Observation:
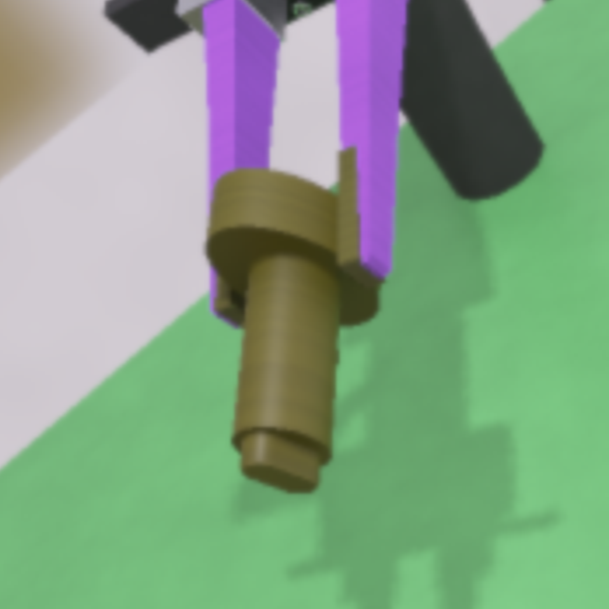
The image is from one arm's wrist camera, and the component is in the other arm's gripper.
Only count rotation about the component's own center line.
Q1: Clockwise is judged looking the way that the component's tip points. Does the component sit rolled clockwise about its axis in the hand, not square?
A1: Yes
